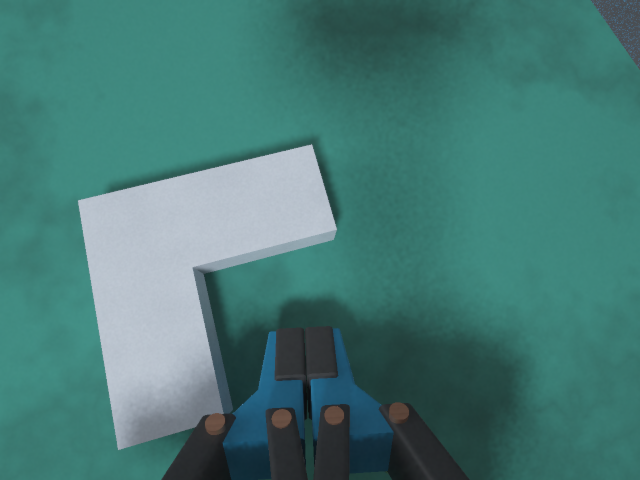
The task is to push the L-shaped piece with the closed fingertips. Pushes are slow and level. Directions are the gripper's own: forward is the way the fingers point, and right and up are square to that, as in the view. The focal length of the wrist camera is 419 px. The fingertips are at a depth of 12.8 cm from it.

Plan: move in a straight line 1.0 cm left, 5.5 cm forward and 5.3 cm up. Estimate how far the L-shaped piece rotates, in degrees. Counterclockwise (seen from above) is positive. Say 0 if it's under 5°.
50
